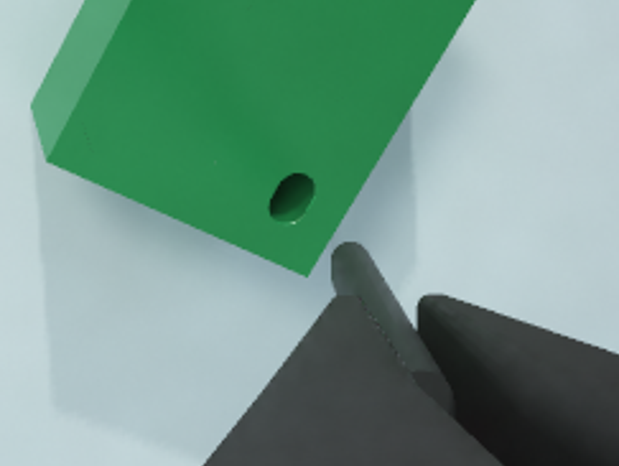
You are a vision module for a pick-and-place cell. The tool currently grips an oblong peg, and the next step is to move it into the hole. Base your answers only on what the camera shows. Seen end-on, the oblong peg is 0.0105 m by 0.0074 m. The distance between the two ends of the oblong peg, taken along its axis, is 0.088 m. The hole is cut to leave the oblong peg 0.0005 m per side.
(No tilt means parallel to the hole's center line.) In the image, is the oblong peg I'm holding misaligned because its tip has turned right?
Yes
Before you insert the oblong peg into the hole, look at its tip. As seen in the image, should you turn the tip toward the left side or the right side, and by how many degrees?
The left side, 15 degrees
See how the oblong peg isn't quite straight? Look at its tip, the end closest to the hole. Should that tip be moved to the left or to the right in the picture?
Left
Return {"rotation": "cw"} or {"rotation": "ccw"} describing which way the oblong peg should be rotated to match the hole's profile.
{"rotation": "cw"}
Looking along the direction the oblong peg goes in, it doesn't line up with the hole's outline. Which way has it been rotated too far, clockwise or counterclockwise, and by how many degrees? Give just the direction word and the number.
counterclockwise 29
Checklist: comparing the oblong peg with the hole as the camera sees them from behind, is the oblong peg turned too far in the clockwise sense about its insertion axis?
No
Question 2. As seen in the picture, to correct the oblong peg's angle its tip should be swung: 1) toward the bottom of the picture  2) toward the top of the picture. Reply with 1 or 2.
2
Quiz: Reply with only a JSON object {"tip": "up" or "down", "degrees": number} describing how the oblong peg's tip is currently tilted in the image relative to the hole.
{"tip": "down", "degrees": 15}
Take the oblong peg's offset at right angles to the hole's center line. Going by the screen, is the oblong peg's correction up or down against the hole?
The correction is up on the screen.
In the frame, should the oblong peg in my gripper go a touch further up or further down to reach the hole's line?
up
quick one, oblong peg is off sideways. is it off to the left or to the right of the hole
to the right
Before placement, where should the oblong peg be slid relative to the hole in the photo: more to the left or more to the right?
It should be slid more to the left.
